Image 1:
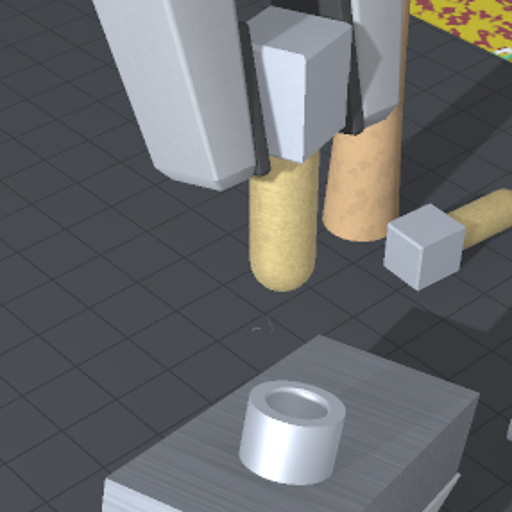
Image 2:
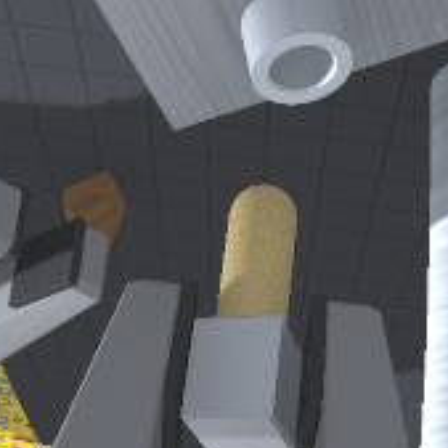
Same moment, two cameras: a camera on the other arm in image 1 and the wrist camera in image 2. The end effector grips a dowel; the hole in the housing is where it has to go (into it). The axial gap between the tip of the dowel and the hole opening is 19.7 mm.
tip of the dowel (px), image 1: [282, 285]
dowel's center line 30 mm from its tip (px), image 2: [241, 404]
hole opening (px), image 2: [302, 69]
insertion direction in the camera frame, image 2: [-0.15, -0.83, 0.54]
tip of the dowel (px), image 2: [266, 190]
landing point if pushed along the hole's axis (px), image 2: [242, 78]
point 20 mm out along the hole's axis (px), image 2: [331, 183]
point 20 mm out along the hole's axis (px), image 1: [324, 273]
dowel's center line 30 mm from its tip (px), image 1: [286, 64]
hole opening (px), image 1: [297, 403]
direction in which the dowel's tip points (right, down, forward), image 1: [0.02, 0.71, 0.70]
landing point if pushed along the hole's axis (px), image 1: [257, 416]
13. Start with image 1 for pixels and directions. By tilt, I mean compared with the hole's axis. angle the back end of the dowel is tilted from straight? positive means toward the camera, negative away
+13°
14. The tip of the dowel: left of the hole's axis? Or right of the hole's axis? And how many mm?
left, 5.3 mm
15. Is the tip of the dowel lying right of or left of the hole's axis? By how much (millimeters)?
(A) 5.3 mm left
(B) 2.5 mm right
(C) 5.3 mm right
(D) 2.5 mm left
A
